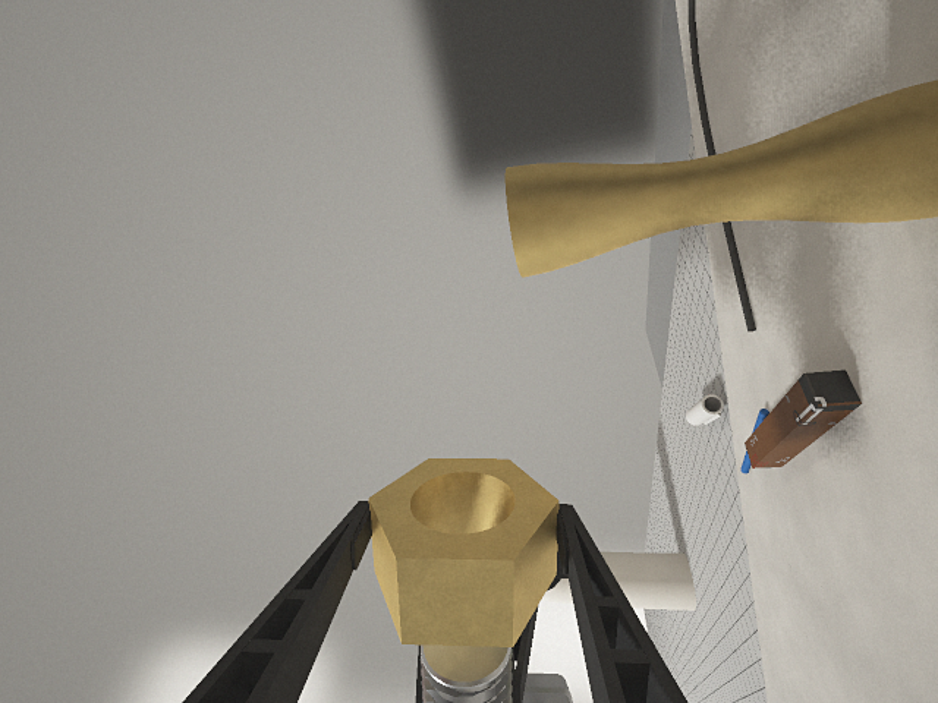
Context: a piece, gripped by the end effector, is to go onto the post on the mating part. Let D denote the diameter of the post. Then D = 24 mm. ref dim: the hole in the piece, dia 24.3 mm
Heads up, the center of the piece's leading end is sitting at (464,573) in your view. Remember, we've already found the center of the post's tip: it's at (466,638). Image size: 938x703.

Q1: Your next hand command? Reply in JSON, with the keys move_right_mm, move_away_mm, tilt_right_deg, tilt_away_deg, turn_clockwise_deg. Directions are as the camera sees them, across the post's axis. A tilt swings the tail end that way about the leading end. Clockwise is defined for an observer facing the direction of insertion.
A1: {"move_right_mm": 0.0, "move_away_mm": 0.0, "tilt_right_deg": 0, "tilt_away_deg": 0, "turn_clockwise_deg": 0}
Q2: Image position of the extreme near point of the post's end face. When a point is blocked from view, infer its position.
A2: (467,681)
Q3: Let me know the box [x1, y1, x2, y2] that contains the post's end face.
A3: [423, 603, 508, 681]
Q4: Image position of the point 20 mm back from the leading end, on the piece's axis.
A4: (463,500)
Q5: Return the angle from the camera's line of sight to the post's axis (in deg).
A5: 42°
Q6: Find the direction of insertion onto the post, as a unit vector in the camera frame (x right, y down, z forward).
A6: [0.01, 0.97, 0.23]
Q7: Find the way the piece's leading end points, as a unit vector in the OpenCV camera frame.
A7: [0.01, 0.97, 0.23]
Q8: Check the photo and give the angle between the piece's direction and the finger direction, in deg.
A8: 90°
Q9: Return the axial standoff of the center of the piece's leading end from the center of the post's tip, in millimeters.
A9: 19.5 mm
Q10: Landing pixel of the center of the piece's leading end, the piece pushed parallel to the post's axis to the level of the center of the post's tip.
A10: (466,638)
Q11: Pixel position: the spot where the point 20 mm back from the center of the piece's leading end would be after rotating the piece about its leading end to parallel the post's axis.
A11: (463,500)
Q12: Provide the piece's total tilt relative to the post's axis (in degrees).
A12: 0°
